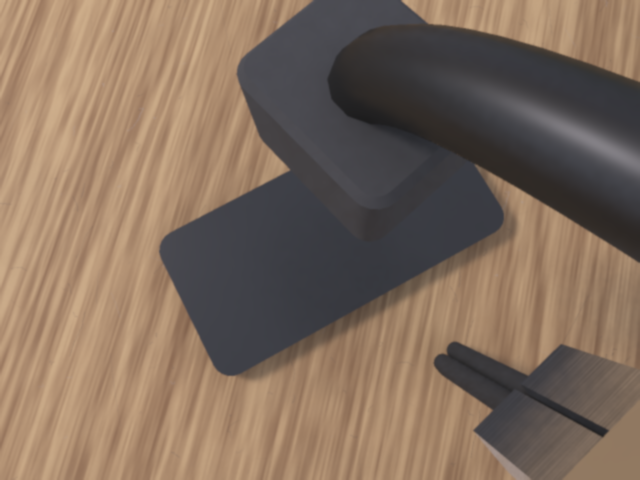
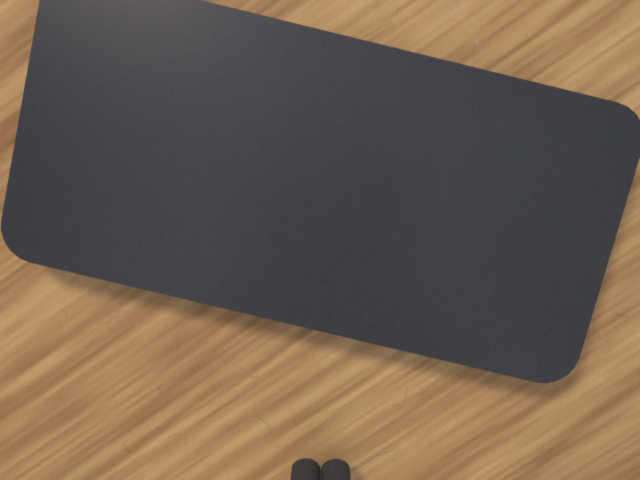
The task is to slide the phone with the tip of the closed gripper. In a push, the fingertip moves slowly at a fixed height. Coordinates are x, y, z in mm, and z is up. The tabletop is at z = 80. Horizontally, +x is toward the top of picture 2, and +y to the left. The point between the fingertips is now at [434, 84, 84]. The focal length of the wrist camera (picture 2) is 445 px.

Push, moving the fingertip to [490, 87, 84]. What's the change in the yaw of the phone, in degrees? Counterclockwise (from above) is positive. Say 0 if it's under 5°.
0

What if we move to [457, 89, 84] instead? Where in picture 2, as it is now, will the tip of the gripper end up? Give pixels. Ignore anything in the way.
[301, 381]
